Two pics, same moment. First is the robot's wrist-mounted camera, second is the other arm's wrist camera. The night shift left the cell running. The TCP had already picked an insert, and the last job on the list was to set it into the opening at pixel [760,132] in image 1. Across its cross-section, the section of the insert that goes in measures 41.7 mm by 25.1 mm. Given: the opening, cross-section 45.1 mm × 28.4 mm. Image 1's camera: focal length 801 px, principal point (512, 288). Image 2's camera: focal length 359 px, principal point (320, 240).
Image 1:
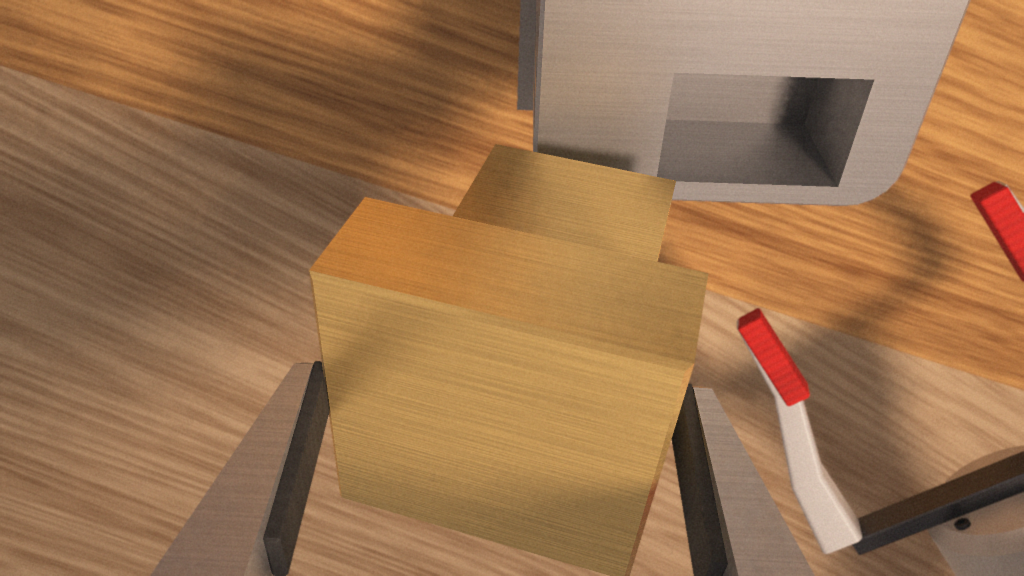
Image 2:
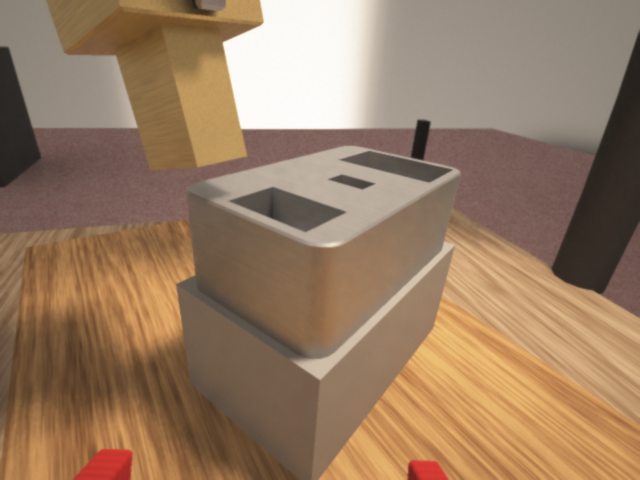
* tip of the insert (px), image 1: (577, 207)
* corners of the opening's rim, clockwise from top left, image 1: (674, 72), (874, 79), (838, 187), (656, 180)
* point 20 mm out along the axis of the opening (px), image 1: (779, 177)
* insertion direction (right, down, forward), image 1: [0.02, -0.64, 0.77]
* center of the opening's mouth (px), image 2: (287, 206)
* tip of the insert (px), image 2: (197, 163)
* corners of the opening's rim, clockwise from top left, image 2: (227, 200), (272, 186), (347, 212), (305, 232)
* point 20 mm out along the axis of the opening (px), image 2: (287, 161)
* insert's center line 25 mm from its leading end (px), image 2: (182, 105)
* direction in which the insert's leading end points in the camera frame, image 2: [0.15, 0.94, 0.32]
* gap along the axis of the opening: 12.7 mm
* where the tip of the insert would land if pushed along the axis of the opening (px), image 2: (199, 189)
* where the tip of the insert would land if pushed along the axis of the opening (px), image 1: (575, 178)
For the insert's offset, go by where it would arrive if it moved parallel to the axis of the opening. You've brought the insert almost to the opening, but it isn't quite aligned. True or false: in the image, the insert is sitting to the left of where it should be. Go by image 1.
True
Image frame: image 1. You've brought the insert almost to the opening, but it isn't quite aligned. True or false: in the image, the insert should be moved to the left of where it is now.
False
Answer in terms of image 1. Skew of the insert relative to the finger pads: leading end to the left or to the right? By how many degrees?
15° right
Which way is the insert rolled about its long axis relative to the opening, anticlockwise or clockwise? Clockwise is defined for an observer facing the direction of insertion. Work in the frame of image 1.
clockwise
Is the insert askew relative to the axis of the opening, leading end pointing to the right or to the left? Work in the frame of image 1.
right
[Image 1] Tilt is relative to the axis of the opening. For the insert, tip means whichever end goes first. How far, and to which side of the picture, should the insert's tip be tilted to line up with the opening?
14° to the left
